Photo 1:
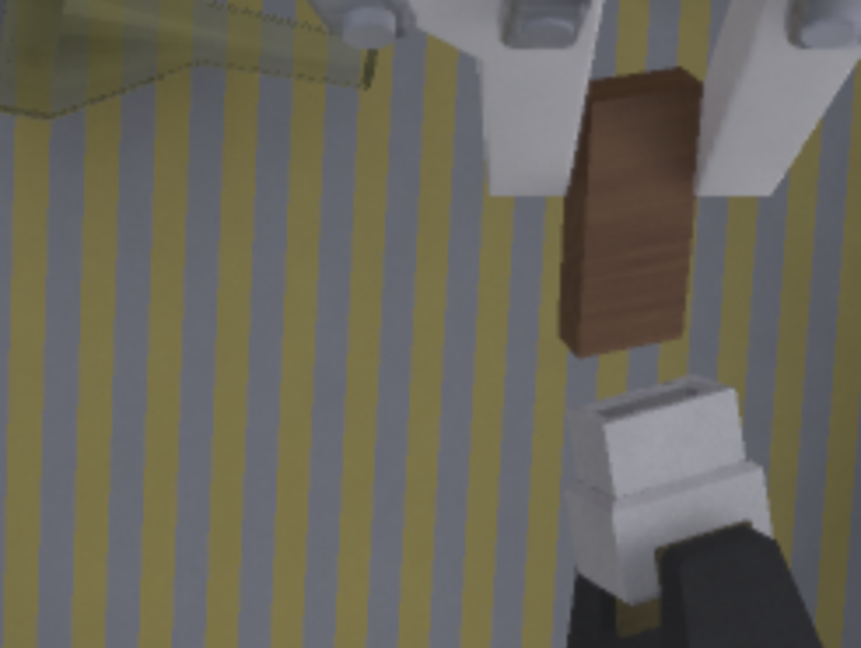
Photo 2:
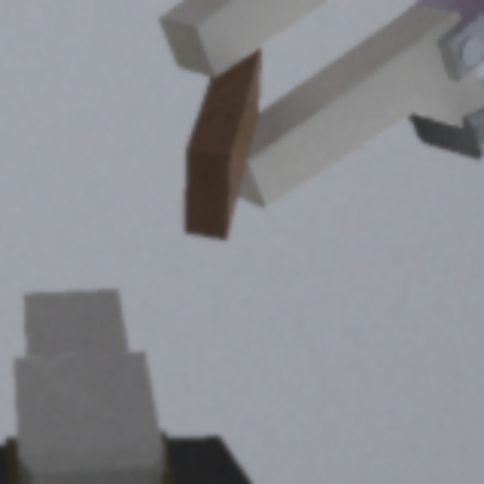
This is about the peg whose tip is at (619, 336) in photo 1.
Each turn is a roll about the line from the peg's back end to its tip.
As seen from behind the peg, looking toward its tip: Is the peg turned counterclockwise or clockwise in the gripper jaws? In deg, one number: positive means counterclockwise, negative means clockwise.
+20.9
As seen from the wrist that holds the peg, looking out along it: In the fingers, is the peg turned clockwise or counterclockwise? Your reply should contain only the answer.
counterclockwise
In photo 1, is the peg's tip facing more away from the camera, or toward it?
away
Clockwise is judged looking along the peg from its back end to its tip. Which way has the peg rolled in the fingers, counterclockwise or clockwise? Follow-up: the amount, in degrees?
counterclockwise, 20.9°
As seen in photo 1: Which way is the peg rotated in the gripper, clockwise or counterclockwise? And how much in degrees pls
counterclockwise, 20.9°
